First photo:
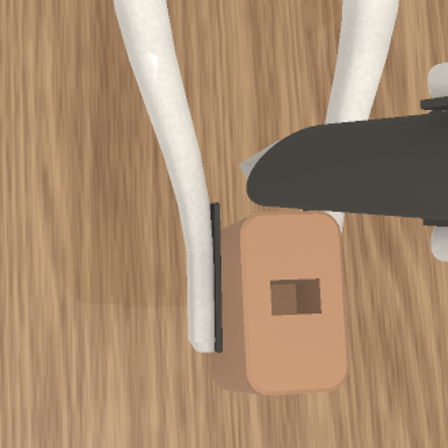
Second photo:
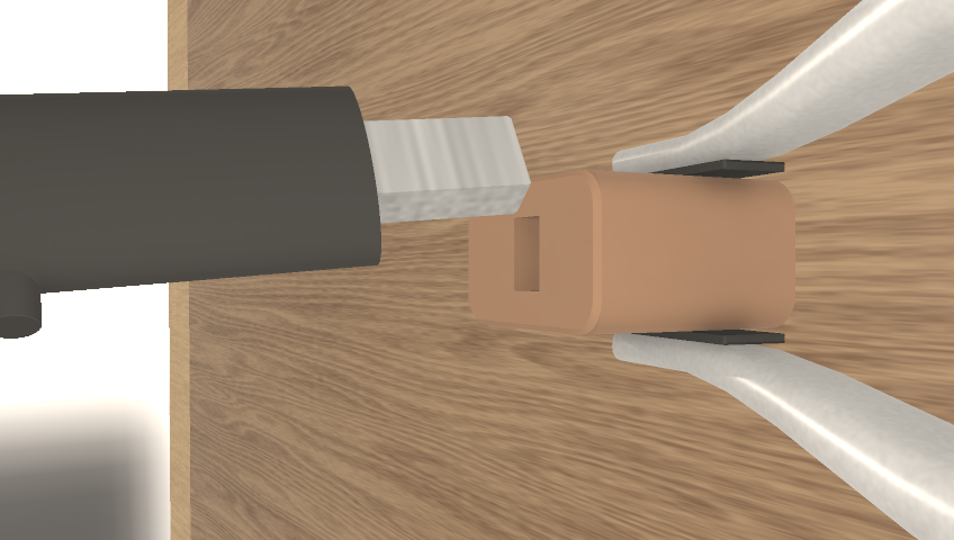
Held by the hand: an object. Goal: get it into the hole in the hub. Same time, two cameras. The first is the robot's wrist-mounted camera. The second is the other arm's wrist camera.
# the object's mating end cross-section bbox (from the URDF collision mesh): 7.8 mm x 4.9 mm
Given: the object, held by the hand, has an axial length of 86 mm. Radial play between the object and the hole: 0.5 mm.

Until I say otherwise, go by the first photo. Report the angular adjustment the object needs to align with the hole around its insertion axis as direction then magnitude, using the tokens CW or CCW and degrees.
CW 30.3
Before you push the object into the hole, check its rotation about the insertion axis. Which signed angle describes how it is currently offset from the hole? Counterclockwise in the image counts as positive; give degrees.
+30.3°
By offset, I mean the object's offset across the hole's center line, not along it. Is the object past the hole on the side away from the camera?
No
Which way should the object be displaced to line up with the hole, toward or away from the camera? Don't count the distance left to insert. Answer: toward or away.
away
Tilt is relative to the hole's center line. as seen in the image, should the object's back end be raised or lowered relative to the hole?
it should be raised.
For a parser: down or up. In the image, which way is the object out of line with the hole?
up
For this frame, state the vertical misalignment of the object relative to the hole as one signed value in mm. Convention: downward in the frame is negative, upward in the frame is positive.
+22 mm
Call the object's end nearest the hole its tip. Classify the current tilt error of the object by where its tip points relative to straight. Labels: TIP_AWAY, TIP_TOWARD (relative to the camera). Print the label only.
TIP_TOWARD
